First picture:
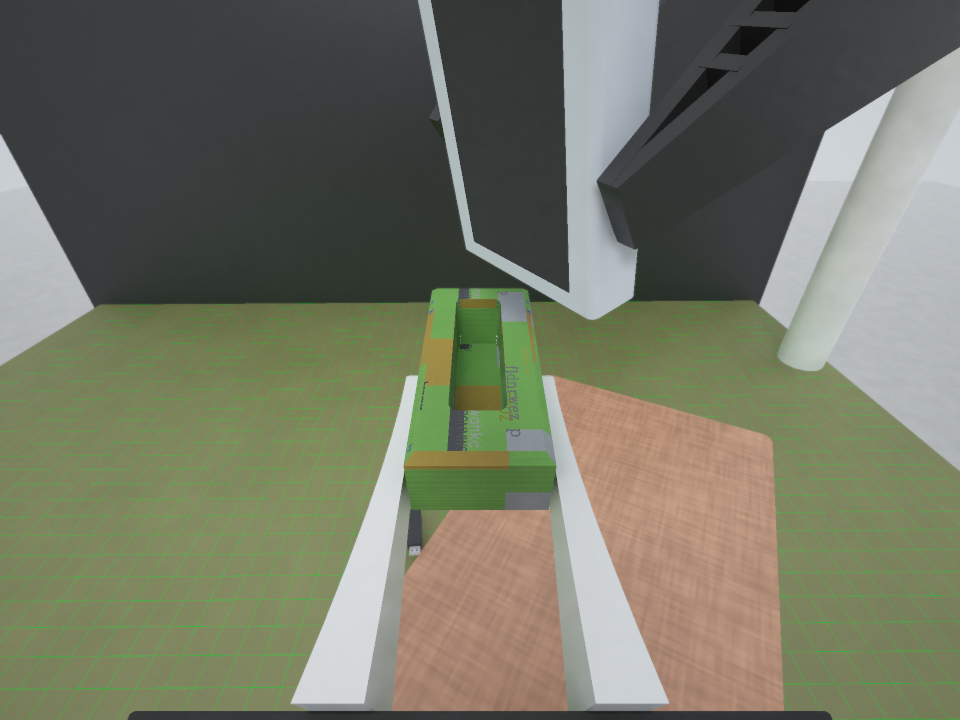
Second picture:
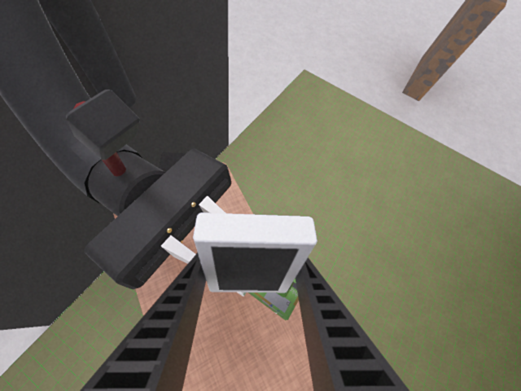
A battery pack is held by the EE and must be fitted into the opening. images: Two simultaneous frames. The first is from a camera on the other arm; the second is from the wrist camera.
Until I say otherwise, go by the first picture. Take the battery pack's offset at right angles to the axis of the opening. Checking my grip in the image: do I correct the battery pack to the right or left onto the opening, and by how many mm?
Left, 16.9 mm
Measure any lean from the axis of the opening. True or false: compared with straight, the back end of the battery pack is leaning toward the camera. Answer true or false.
true
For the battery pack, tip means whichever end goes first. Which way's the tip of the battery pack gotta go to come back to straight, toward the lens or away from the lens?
Toward
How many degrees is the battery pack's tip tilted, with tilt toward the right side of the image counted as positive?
9°
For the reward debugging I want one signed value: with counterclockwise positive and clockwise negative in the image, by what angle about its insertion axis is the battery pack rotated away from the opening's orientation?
34°
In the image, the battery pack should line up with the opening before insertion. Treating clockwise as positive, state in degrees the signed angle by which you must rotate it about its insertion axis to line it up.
+34°
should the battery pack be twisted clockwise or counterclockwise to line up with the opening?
clockwise
